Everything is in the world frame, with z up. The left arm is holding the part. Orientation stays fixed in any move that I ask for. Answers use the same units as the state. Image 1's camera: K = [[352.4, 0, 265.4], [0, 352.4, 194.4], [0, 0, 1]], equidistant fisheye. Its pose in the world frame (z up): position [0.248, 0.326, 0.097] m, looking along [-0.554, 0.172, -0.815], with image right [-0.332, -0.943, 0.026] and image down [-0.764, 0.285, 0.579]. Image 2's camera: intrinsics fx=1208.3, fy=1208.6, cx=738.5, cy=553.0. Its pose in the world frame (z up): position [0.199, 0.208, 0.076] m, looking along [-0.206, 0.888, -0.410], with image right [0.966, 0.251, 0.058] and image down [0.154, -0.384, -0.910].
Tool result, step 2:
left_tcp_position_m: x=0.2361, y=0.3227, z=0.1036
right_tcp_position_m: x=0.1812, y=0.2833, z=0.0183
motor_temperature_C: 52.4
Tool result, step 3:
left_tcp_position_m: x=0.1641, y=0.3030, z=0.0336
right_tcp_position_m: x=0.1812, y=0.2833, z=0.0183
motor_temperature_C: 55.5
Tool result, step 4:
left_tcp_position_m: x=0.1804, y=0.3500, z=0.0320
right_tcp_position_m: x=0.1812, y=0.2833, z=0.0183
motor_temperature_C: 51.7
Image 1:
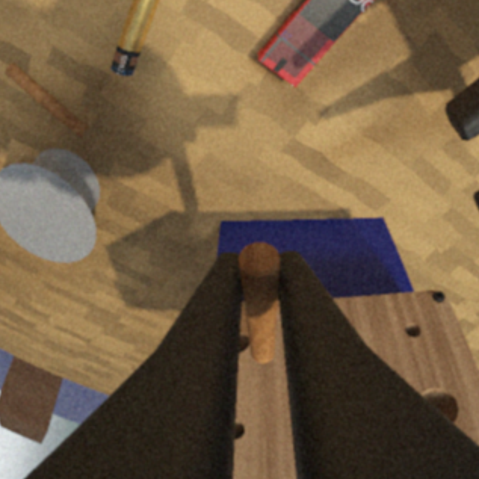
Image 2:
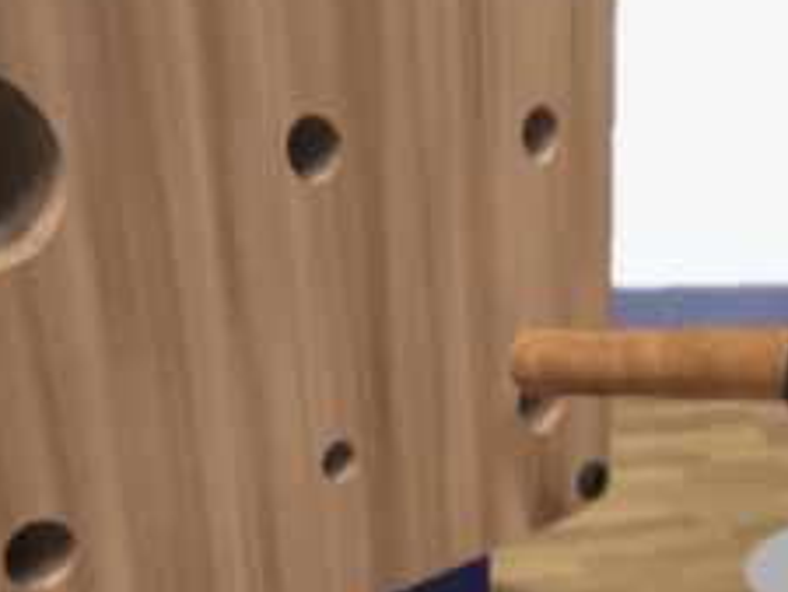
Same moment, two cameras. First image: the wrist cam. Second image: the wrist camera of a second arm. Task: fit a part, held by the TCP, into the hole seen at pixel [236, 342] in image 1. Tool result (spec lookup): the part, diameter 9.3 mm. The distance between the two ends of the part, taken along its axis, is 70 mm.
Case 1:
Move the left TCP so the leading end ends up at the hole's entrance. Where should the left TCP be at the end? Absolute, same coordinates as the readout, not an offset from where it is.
x=0.1773, y=0.3629, z=0.0226
